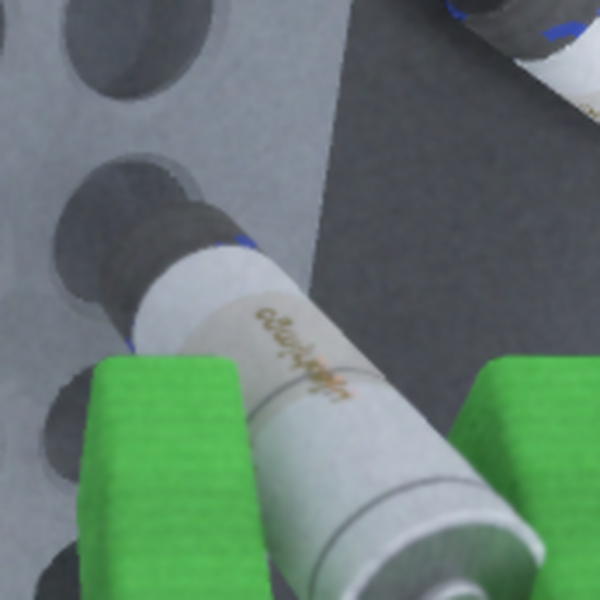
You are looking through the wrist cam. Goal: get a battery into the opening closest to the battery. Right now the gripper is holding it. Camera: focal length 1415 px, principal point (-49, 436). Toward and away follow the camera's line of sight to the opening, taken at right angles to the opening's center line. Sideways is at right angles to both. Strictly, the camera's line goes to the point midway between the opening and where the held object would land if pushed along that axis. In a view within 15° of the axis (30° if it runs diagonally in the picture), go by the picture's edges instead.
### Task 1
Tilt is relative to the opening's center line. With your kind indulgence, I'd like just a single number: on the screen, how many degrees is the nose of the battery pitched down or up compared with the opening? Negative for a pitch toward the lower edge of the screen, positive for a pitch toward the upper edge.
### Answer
+8°
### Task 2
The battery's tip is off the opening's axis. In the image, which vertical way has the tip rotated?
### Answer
Up
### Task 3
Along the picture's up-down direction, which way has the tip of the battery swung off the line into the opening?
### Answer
Upward
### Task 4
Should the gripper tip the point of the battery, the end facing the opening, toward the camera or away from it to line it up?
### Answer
Toward the camera
